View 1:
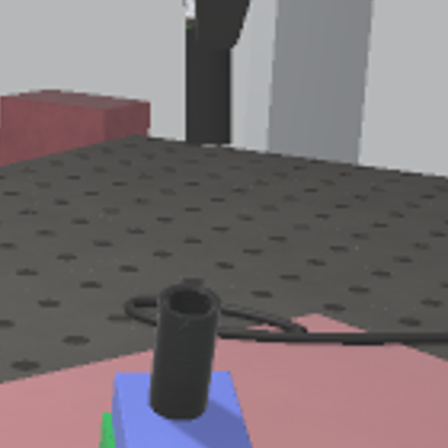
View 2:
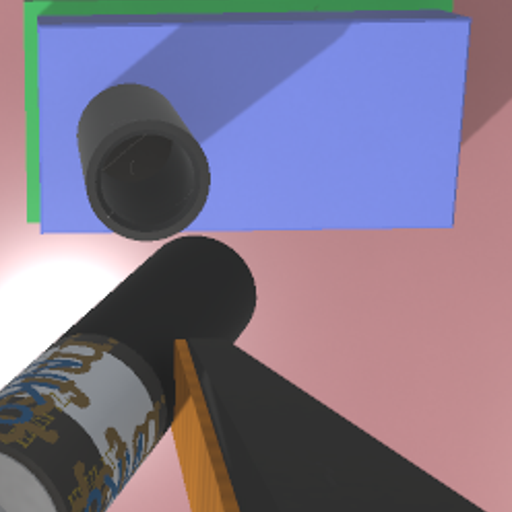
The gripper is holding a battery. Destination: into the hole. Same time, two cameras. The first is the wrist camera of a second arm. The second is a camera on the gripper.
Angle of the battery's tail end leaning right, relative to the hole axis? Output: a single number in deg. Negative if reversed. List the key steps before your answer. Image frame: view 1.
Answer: Leading end at (208, 145)
20 mm back along its center line: (208, 55)
If it were straight, that would be at (218, 62)
The difference has a component of 11.0 px left
At about 4.55 px/mm, that's 11.0 / 4.55 = 2.4 mm
Its tail end leans asin(2.4 / 20) = 7° that way, so its leading end points right
=> -7

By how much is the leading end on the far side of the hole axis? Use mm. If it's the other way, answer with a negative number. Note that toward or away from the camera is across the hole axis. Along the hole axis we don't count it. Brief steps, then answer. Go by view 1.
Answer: View 1: leading end at (208, 145), hole at (190, 300)
View 2: leading end at (200, 290), hole at (148, 181)
Let g be the gap along the axis, d the offset away from view 1's camera, and s the offset to the right in view 1
s ≈ -0.4 mm
In view 1 it looks 35.2 mm out along the axis: 0.84 g + 0.55 d = 35.2
In view 2 it looks 0.6 mm across the axis (right is positive): -0.82 d + 0.58 s = 0.6
Solving: g = 42.6 mm, d = -1.0 mm
=> -1.0

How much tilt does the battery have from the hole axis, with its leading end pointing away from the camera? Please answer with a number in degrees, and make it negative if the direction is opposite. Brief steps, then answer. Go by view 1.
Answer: If it were straight, the battery would be seen about 64° from end-on
It's seen about 87° from end-on
Its tail end leans 87 - 64 = 23° farther from the camera, so its leading end points closer to the camera
=> -23
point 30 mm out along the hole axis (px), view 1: (204, 193)
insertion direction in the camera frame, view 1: [-0.11, 0.85, 0.52]
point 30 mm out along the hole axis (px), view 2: (175, 246)
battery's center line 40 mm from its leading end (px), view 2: (14, 490)
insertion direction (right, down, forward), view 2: [0.00, -0.29, 0.96]
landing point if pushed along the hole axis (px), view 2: (154, 185)
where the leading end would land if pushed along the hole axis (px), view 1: (188, 302)
